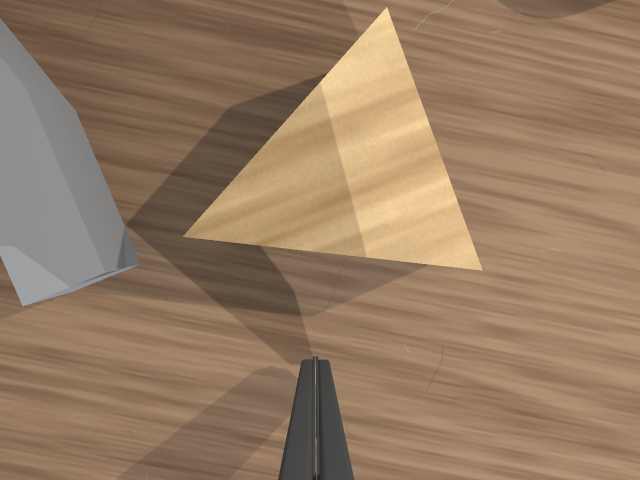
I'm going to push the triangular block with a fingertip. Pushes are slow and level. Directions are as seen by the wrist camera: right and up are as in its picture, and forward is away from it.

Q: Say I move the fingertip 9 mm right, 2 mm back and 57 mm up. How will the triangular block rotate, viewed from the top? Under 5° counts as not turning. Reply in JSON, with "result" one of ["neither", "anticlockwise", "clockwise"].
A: {"result": "neither"}

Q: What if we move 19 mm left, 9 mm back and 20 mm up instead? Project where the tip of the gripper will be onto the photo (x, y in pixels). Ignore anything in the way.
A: (249, 315)

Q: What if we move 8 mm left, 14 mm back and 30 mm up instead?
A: (287, 279)

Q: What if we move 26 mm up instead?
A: (315, 289)

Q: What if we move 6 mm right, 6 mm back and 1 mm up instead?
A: (333, 377)
